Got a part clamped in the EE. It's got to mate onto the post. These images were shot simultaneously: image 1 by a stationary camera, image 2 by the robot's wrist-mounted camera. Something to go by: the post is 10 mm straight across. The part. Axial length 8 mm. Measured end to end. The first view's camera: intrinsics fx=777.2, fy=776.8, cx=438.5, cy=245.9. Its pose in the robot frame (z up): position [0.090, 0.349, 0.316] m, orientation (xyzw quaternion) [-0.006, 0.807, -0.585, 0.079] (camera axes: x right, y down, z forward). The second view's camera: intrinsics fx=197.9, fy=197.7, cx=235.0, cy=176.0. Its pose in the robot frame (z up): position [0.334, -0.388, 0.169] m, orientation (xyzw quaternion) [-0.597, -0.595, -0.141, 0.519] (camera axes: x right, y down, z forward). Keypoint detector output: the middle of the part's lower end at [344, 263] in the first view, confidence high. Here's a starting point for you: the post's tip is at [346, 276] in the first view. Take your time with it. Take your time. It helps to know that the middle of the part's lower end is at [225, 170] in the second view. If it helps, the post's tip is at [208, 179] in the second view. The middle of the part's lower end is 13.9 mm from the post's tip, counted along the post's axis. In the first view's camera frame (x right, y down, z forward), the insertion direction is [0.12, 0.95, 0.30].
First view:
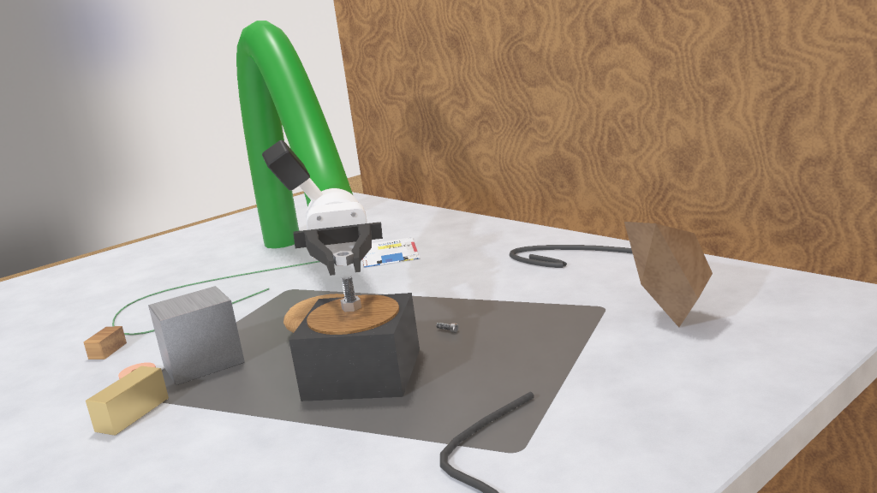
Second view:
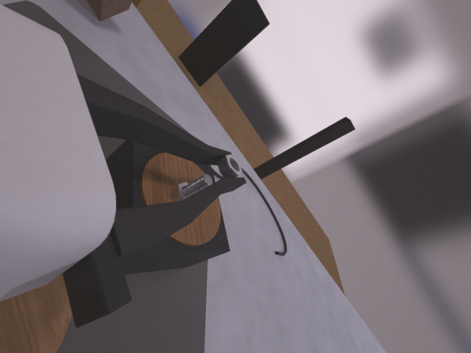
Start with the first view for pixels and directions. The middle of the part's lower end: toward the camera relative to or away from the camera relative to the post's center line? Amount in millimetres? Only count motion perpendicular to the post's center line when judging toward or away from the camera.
3.4 mm toward
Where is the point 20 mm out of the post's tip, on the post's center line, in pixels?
[342, 255]
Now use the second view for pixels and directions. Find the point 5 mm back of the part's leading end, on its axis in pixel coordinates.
[230, 167]
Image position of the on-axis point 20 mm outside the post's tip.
[229, 166]
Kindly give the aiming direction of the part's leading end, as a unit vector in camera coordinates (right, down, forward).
[-0.76, 0.50, 0.41]
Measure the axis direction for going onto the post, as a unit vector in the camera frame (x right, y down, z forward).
[-0.79, 0.45, 0.42]
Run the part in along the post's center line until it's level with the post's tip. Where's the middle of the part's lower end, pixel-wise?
[211, 179]
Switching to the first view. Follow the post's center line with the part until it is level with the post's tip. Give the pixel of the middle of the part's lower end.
[346, 277]
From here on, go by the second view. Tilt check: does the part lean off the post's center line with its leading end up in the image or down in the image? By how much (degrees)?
3° down
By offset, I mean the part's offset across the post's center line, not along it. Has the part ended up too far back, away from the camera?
Yes
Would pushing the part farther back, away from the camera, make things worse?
Yes
